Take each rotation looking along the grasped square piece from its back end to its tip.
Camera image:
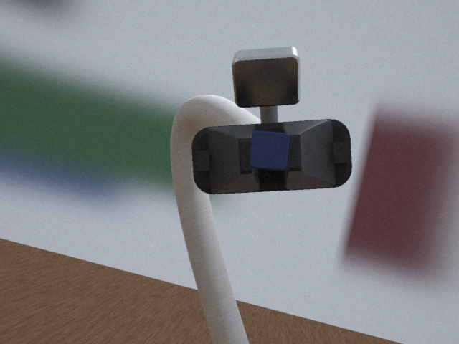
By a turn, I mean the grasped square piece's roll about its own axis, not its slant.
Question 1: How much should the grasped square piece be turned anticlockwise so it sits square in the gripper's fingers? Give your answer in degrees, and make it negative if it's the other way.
-8.5
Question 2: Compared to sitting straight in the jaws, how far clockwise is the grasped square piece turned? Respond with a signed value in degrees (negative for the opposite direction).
-8.5
